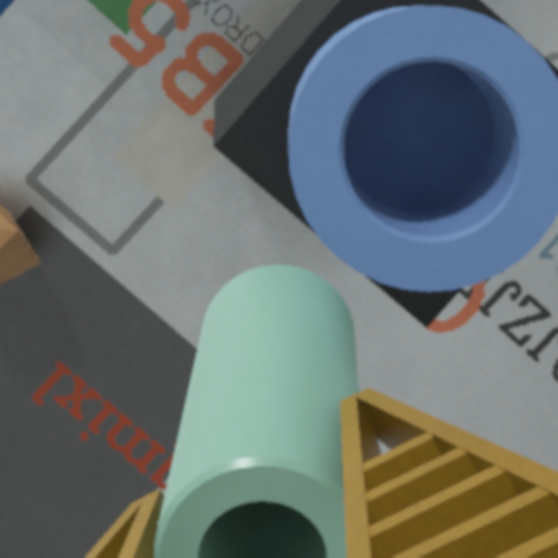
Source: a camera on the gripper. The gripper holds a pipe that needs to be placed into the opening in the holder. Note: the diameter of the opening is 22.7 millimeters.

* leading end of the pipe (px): x=278, y=337
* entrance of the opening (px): x=432, y=150
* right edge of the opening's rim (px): x=520, y=149
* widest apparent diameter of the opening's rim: 177 px
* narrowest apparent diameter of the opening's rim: 174 px
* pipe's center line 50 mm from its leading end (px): x=264, y=539
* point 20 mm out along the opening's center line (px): x=450, y=168
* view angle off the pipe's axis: 21.7 deg
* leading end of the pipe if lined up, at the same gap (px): x=433, y=151
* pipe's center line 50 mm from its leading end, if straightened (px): x=273, y=470
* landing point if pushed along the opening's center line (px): x=278, y=334
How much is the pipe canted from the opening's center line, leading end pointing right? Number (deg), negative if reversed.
1.0
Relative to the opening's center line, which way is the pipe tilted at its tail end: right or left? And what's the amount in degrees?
left, 1.0 deg
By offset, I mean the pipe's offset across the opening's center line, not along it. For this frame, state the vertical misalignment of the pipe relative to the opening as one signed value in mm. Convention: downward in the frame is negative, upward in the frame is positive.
-24 mm
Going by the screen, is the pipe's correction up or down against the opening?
The correction is up on the screen.
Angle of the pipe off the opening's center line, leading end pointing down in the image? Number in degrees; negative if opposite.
-7.8
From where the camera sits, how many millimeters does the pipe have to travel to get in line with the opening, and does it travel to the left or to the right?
20 mm, to the right
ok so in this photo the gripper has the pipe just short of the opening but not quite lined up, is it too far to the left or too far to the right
too far to the left
